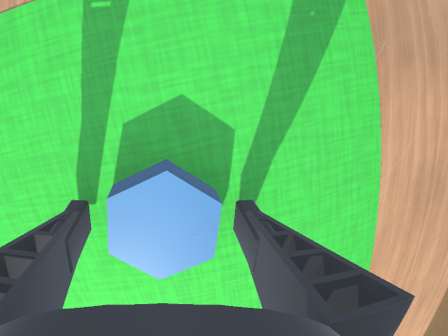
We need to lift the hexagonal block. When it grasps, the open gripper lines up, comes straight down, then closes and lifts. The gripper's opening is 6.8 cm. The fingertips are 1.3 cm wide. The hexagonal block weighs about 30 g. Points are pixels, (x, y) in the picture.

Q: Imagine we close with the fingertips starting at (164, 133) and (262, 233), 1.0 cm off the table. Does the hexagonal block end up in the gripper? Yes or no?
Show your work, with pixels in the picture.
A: Way in: clear.
The fingers overlap it by 0.6 cm from their tips.
They only catch its edge, so the first finger pushes it aside.
Answer: No
